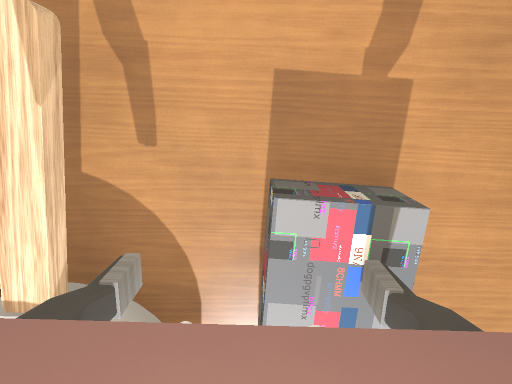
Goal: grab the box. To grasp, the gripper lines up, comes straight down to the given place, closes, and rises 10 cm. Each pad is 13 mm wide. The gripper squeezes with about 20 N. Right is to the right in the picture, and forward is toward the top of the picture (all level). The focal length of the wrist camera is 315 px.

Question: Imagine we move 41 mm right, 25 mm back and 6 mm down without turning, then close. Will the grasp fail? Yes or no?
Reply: No
